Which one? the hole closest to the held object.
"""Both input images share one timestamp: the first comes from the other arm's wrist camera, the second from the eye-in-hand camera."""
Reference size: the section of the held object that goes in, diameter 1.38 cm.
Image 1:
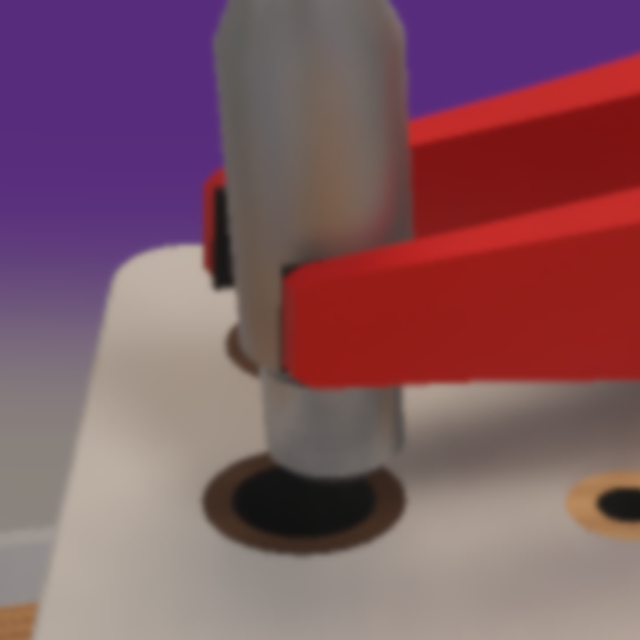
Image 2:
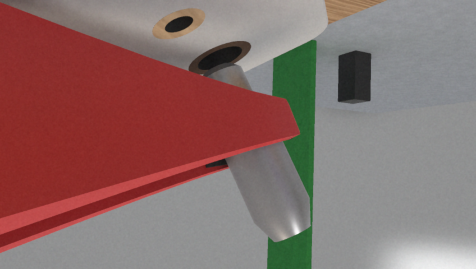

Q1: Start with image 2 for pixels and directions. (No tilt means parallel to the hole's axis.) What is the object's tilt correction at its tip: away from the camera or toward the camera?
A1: The tip needs 2° away from the camera.

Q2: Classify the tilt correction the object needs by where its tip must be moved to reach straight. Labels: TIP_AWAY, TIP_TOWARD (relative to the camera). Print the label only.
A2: TIP_AWAY

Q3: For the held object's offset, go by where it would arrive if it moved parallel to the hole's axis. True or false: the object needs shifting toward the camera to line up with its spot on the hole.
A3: False

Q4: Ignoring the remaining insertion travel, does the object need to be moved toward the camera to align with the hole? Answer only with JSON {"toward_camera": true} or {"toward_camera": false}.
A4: {"toward_camera": false}

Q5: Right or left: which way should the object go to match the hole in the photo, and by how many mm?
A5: Right, 2.1 mm

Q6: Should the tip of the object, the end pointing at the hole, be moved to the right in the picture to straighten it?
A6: Yes

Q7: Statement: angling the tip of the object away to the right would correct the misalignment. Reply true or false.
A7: true

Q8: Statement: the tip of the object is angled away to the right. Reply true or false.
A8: false
